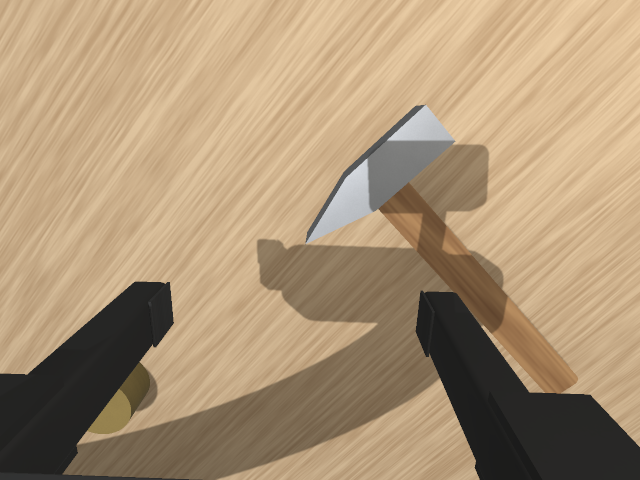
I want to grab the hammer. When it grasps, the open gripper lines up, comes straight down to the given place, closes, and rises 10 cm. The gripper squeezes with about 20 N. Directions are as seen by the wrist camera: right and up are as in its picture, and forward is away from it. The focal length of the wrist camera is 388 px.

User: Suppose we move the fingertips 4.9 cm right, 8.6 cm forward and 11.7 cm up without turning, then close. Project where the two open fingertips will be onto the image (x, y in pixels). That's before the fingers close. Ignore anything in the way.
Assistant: (304, 91) and (461, 96)

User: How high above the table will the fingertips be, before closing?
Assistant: 0.8 cm

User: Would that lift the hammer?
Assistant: No.
